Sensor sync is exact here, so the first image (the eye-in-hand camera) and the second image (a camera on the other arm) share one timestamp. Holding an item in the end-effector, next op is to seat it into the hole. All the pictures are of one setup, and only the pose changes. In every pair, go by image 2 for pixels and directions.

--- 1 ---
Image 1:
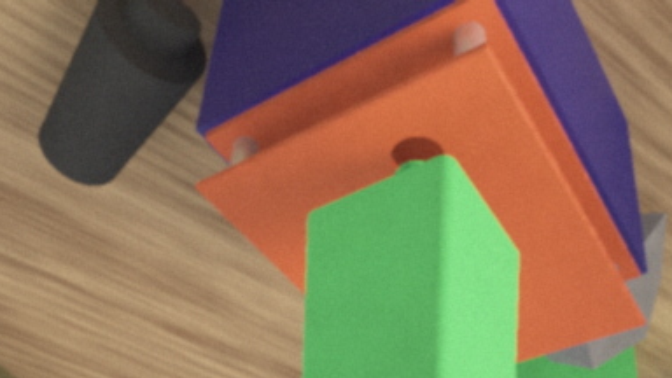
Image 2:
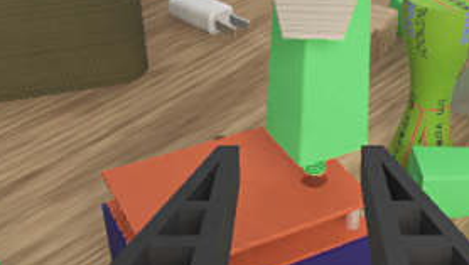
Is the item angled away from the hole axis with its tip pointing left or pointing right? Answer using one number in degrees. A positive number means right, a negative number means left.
0

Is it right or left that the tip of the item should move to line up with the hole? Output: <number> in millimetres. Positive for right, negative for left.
0.0

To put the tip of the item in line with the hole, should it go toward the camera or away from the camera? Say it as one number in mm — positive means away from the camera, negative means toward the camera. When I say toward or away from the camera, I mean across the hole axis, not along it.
0.0

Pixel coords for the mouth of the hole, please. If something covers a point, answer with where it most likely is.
[313, 179]

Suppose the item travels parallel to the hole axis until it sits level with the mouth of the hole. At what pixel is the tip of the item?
[313, 179]

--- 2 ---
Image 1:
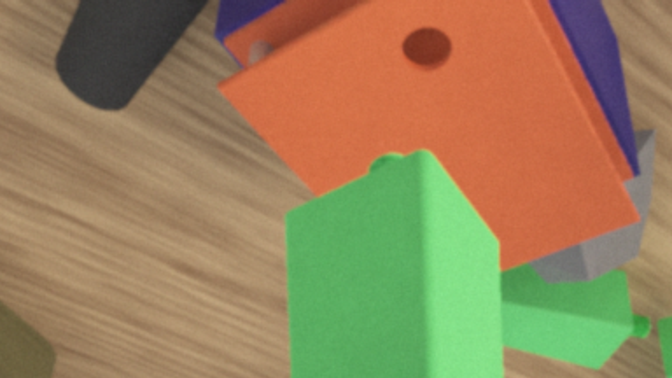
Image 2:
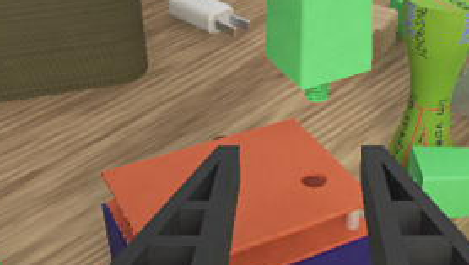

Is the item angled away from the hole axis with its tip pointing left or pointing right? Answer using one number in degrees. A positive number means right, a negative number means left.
1

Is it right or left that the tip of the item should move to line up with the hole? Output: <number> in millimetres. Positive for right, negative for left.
0.2

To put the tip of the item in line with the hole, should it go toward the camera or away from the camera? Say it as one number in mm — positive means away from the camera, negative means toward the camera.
-6.1

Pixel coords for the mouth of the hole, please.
[313, 179]

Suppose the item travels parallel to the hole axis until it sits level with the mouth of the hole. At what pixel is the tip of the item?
[313, 169]

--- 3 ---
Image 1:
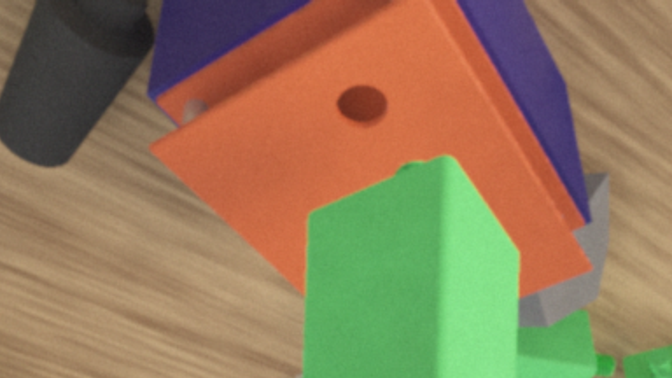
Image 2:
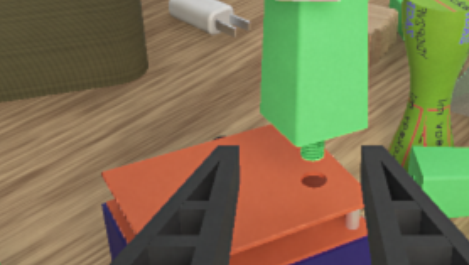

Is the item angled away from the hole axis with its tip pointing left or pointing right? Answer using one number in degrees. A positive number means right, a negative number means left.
1

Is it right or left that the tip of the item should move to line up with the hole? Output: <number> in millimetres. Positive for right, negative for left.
0.8

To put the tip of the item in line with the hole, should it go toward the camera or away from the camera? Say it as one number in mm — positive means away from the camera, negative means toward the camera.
9.1

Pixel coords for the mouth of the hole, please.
[313, 179]

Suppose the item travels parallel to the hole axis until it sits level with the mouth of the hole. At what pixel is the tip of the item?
[310, 195]

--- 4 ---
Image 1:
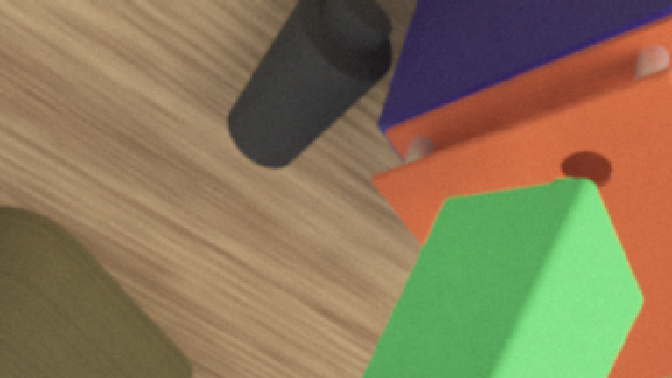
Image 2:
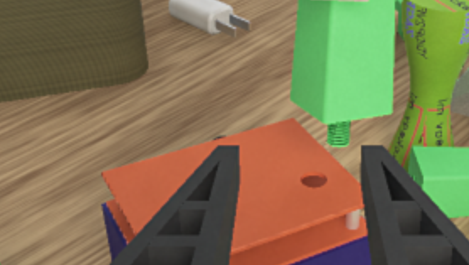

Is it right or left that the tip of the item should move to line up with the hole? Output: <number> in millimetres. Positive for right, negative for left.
-7.7

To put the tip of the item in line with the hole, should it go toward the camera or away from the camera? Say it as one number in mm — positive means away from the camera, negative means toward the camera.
-2.5

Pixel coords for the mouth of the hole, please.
[313, 179]

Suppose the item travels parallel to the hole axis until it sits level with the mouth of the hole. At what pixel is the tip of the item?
[335, 176]

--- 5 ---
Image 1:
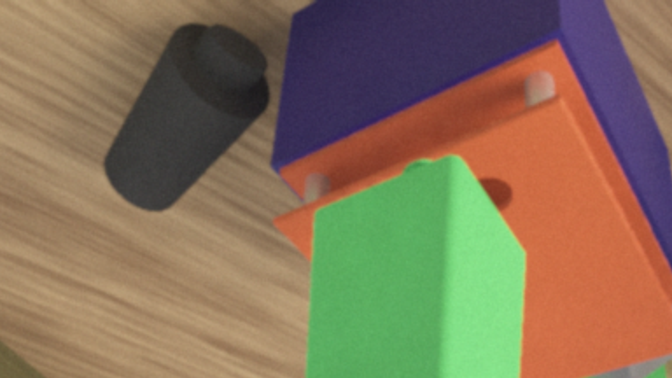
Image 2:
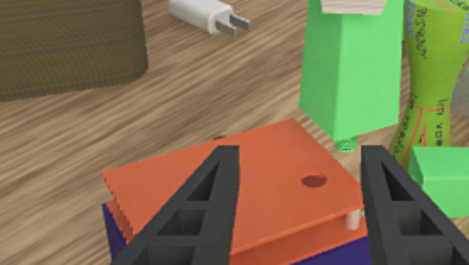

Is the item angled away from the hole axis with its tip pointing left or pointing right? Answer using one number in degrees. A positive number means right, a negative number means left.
0

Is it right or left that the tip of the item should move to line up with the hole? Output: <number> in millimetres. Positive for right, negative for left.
-10.5

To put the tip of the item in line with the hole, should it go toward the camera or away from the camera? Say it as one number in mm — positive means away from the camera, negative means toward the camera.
-12.0

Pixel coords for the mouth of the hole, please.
[313, 179]

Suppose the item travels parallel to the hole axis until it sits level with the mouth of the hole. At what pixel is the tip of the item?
[344, 161]

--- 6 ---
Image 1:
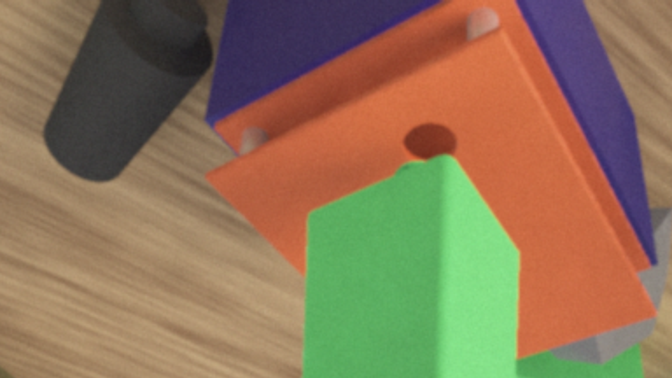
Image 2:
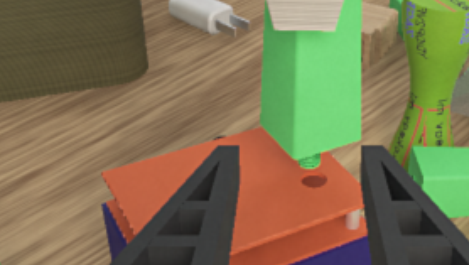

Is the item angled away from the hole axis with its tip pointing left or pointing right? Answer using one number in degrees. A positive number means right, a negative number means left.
1

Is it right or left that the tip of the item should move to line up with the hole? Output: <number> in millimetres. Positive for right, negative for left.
1.9

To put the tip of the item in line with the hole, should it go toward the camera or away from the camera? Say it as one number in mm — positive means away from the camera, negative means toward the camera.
-2.0

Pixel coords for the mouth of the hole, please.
[313, 179]

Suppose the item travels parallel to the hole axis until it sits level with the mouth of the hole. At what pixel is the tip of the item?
[308, 175]
